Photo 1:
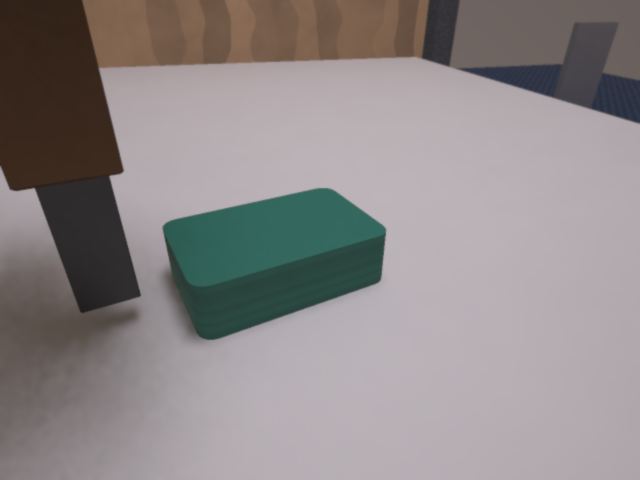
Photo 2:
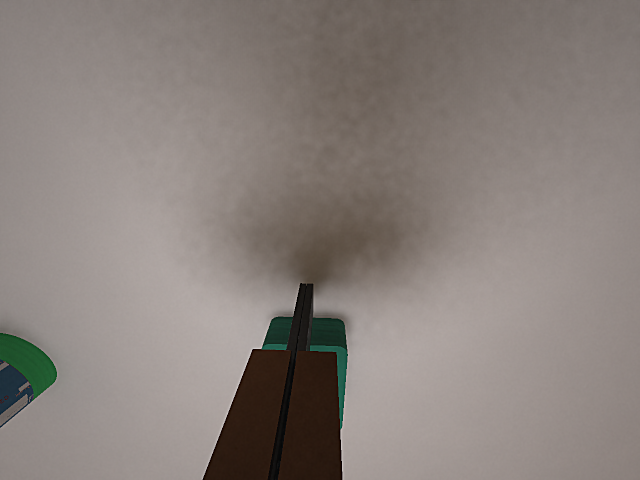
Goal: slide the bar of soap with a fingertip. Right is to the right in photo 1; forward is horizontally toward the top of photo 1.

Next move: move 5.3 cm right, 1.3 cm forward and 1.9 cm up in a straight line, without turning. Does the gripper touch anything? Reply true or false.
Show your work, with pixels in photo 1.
Path of the gripper's tip: (111, 300) to (264, 234)
Height above the table: 1.0 cm to 2.9 cm
After 1.6 cm, a finger hits the bar of soap at (179, 260).
Answer: true
